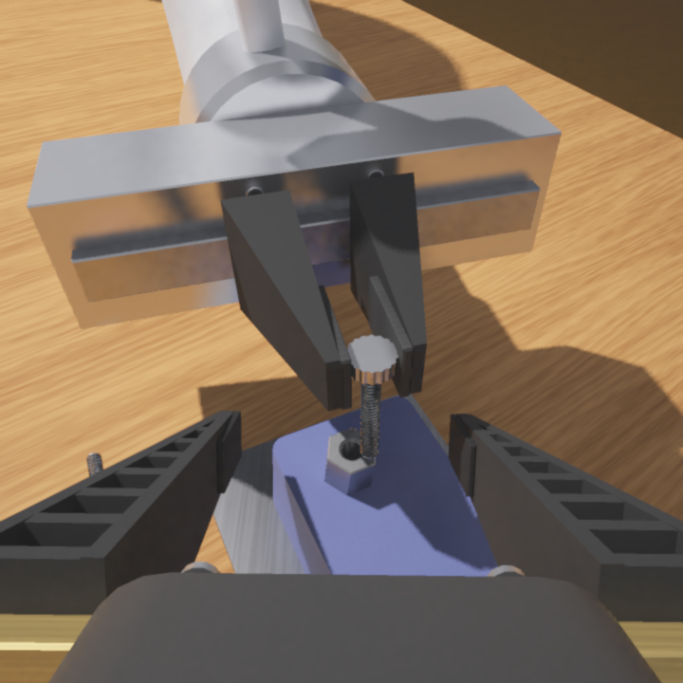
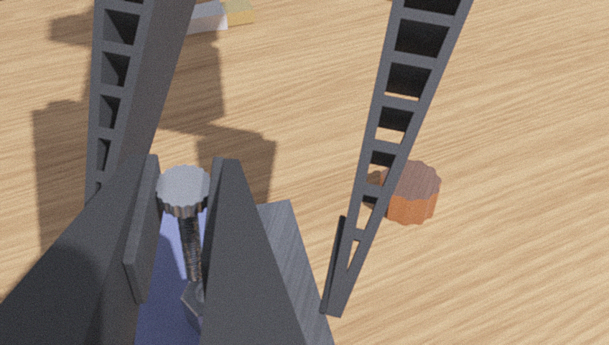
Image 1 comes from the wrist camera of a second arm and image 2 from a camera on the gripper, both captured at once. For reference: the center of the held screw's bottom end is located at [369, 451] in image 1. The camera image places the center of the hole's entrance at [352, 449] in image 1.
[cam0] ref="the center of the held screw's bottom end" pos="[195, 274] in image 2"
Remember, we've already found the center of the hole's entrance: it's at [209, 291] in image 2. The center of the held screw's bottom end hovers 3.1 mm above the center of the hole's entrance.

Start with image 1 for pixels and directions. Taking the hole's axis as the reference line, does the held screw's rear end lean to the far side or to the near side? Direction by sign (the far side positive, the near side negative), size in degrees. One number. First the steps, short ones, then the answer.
If it were straight, the held screw would be seen about 33° from end-on
It's seen about 35° from end-on
Its rear end leans 35 - 33 = 2° to the far side, so its tip points to the near side
Answer: 2

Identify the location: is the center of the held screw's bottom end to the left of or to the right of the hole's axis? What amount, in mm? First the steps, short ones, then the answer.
Tip at [369, 451], hole at [352, 449]
Gap along the axis ≈ 3.1 mm
Pushed straight in, it lands at [368, 457]
Its miss has a component of 17.3 px right
Scale that way ≈ 3.65 px/mm
Offset = 17.3 / 3.65 = 4.7 mm
Answer: 4.7 mm right

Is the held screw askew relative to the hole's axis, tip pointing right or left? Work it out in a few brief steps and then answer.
Tip at [369, 451]
30 mm back along its center line: [371, 376]
If it were straight, that would be at [384, 381]
The difference has a component of 13.4 px left
At about 4.29 px/mm, that's 13.4 / 4.29 = 3.1 mm
Its rear end leans asin(3.1 / 30) = 6° that way, so its tip points right
Answer: Right

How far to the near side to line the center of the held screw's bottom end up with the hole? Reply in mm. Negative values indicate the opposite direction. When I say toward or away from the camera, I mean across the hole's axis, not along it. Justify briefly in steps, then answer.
Image 1: tip at [369, 451], hole at [352, 449]
Image 2: tip at [195, 274], hole at [209, 291]
Let g be the gap along the axis, d the offset away from image 1's camera, and s the offset to the right in image 1
s ≈ 4.7 mm
In image 1 it looks 0.3 mm out along the axis: 0.55 g + 0.84 d - 0.02 s = 0.3
In image 2 it looks 5.2 mm out along the axis: 0.56 g - 0.63 d + 0.54 s = 5.2
Solving: g = 3.0 mm, d = -1.5 mm
Answer: -1.5
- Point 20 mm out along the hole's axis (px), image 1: [359, 406]
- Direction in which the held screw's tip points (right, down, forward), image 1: [0.02, 0.72, 0.70]
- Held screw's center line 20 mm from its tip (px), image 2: [189, 231]
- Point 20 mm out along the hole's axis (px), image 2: [199, 245]
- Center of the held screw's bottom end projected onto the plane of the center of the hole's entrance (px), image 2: [196, 281]

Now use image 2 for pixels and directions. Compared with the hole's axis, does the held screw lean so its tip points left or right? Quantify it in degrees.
3° left

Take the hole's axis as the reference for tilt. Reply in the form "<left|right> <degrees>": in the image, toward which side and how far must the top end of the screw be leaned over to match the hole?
left 3
